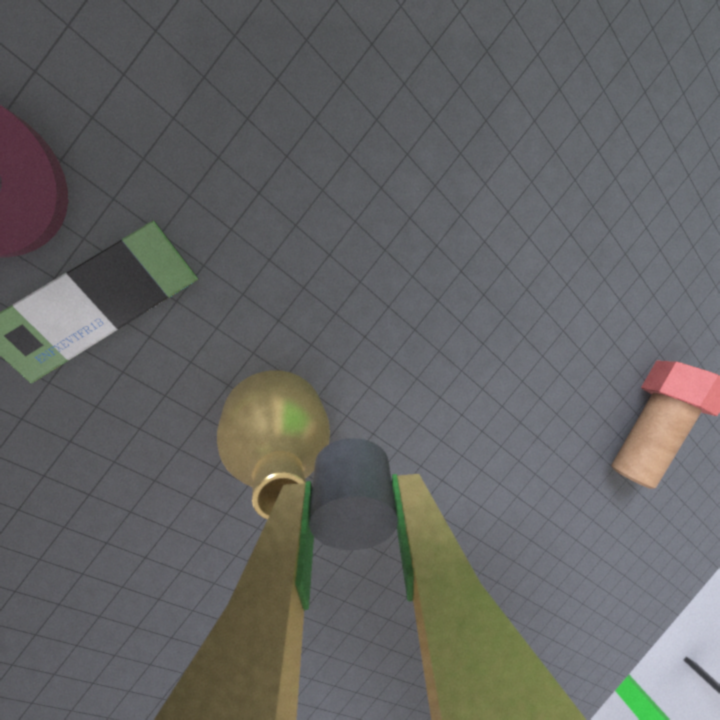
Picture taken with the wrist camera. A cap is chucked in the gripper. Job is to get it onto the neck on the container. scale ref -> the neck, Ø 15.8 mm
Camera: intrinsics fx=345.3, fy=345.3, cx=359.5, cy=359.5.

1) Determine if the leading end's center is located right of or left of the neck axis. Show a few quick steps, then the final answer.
Leading end at (351, 464), neck at (280, 497)
Gap along the axis ≈ 8.3 mm
Pushed straight on, it lands at (345, 449)
Its miss has a component of 74.1 px right
Scale that way ≈ 3.5 px/mm
Offset = 74.1 / 3.5 = 21.2 mm
Answer: Right
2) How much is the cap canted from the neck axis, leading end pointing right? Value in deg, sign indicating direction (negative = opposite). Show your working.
Leading end at (351, 464)
10 mm back along its center line: (352, 496)
If it were straight, that would be at (361, 486)
The difference has a component of 10.4 px left
At about 4.07 px/mm, that's 10.4 / 4.07 = 2.6 mm
Its tail end leans asin(2.6 / 10) = 15° that way, so its leading end points right
Answer: 15
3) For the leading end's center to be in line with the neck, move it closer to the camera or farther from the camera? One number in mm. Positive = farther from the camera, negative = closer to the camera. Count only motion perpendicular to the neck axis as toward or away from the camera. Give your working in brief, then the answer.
Leading end at (351, 464), neck at (280, 497)
Gap along the axis ≈ 8.3 mm
Pushed straight on, it lands at (345, 449)
Its miss has a component of 26.7 px closer to the camera
Scale that way ≈ 2.97 px/mm
Offset = 26.7 / 2.97 = 9.0 mm
Answer: 9.0
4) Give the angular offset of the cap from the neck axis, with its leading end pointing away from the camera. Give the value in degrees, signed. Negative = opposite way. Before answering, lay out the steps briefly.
Leading end at (351, 464)
10 mm back along its center line: (352, 496)
If it were straight, that would be at (361, 486)
The difference has a component of 8.3 px farther from the camera
At about 3.43 px/mm, that's 8.3 / 3.43 = 2.4 mm
Its tail end leans asin(2.4 / 10) = 14° that way, so its leading end points closer to the camera
Answer: -14
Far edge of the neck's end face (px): (287, 519)
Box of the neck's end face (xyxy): [252, 473, 307, 521]
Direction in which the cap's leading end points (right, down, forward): [-0.05, -0.52, 0.85]
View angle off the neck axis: 36°
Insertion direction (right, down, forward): [-0.26, -0.25, 0.93]
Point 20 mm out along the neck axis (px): (285, 550)
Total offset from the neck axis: 23.0 mm
